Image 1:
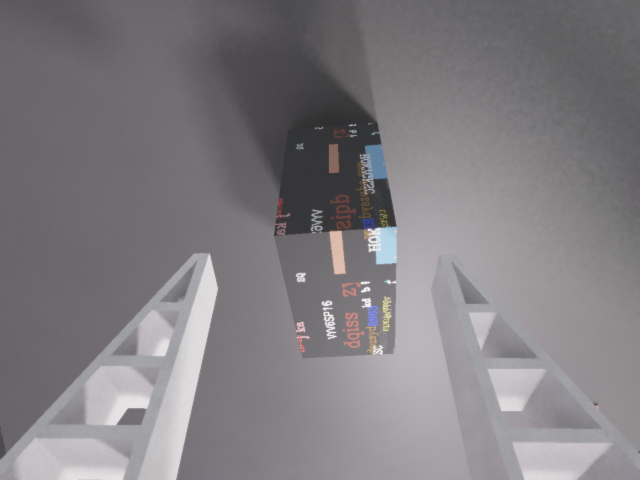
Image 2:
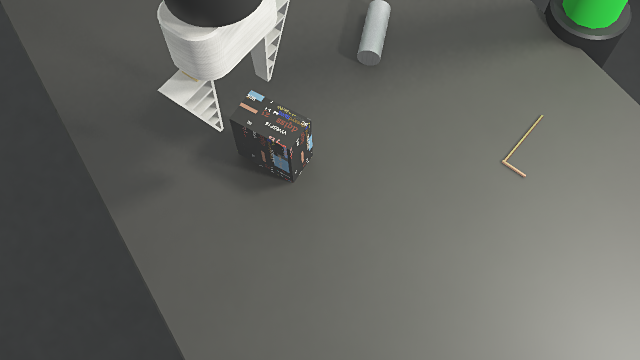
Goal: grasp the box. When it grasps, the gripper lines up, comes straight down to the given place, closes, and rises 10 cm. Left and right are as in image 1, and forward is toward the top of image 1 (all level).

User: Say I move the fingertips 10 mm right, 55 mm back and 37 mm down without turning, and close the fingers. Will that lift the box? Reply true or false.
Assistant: true
